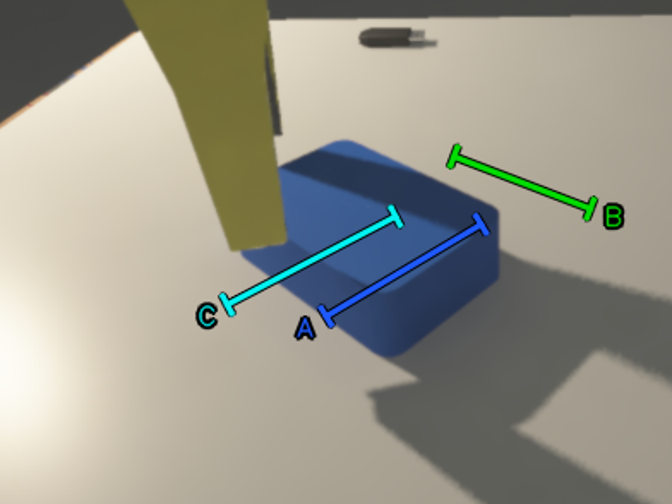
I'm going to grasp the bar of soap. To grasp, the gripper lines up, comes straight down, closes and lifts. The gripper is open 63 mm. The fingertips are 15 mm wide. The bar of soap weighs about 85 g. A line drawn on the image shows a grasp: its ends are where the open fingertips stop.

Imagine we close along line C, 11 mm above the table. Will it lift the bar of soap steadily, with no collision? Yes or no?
No
